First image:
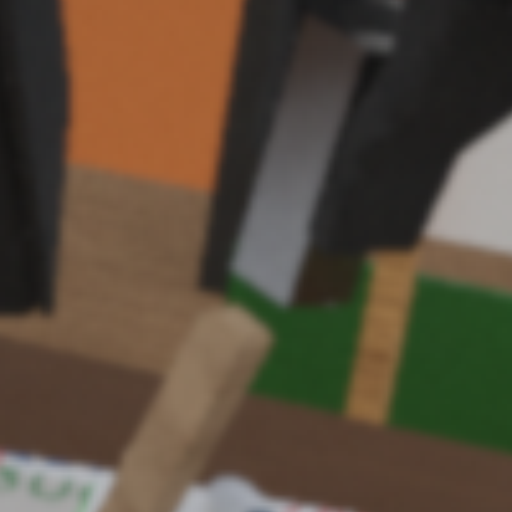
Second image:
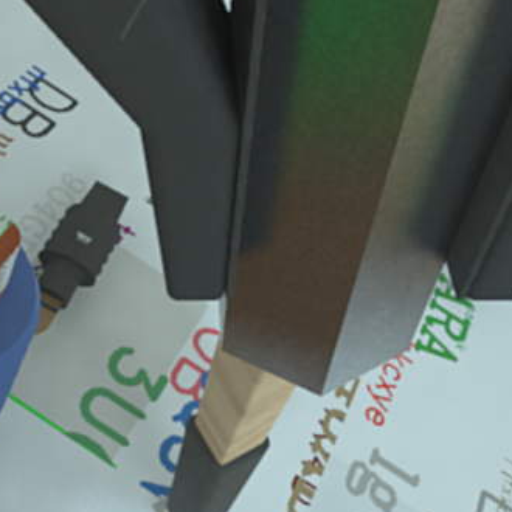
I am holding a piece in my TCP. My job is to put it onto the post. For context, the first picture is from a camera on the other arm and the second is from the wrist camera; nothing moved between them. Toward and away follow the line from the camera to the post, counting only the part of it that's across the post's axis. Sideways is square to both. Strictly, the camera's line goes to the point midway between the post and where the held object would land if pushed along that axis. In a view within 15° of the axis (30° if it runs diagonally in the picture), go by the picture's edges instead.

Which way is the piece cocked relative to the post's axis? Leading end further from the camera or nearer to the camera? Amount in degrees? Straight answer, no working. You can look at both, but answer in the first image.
Further, 10°
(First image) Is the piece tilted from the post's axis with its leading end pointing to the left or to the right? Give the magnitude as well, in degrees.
Right, 9°
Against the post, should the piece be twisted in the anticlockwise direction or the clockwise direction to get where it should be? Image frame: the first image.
anticlockwise
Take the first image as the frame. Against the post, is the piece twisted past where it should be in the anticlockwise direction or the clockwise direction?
clockwise
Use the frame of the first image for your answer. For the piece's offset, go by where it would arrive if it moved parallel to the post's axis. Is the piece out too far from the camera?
Yes
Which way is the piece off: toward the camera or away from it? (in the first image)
Away from the camera, 3.4 mm.
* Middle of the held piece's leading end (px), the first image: [295, 270]
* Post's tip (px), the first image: [240, 320]
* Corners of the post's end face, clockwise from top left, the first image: [208, 309], [236, 302], [272, 331], [244, 339]
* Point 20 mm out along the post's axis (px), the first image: [297, 215]
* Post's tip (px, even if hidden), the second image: [282, 306]
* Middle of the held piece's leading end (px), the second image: [308, 309]
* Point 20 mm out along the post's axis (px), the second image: [318, 222]
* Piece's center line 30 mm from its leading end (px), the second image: [364, 71]
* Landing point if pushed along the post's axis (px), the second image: [289, 345]
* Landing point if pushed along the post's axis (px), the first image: [266, 323]
